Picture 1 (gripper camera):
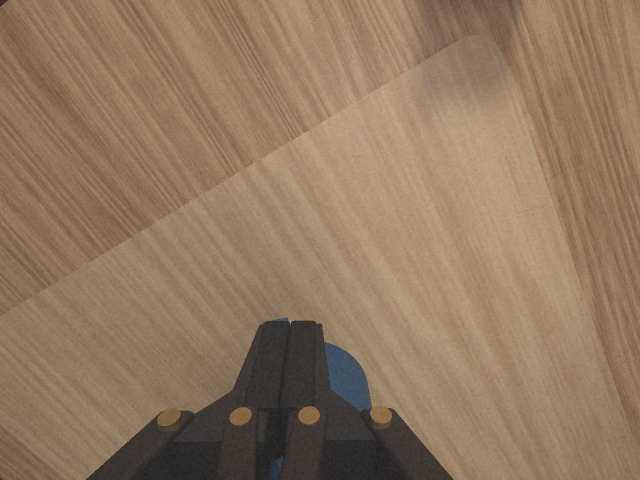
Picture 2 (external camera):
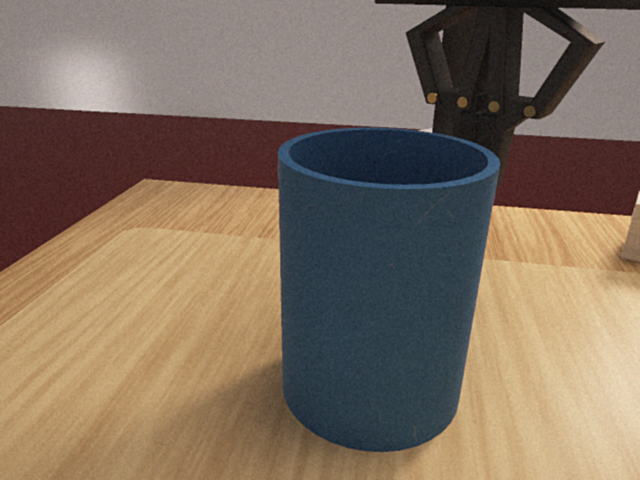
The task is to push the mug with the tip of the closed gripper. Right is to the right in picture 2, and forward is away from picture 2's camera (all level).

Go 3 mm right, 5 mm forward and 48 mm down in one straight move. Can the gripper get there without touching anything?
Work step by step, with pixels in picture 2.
Path of the gripper's tip: (475, 183) to (464, 267)
Height above the table: 66 mm to 17 mm
Nothing is in the way.
Answer: Yes
